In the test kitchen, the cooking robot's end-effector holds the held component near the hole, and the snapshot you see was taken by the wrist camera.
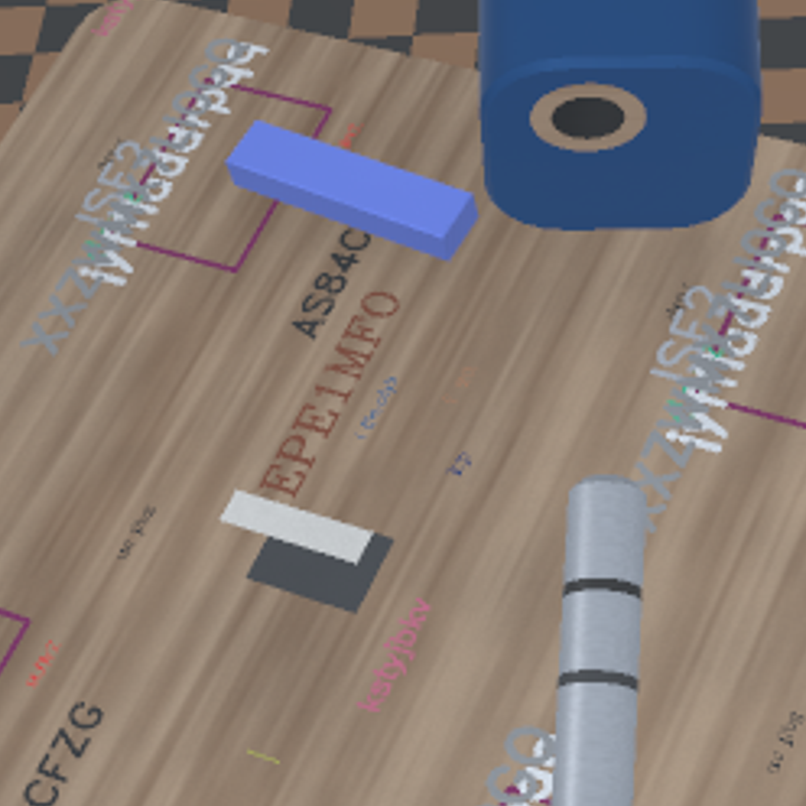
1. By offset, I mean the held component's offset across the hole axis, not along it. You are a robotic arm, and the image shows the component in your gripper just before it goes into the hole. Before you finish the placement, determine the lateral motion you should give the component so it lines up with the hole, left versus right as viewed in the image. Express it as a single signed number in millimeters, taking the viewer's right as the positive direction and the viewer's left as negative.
-1.2 mm

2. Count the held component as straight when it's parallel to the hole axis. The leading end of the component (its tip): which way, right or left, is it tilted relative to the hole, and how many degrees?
Right, 3.7°

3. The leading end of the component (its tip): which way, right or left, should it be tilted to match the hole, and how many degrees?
Left, 3.7°

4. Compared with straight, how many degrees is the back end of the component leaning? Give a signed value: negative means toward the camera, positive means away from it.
+4.0°

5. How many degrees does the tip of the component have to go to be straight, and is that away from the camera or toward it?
4.0°, away from the camera

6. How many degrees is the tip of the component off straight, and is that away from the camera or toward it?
4.0°, toward the camera

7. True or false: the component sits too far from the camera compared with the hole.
False

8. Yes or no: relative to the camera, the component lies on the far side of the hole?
No
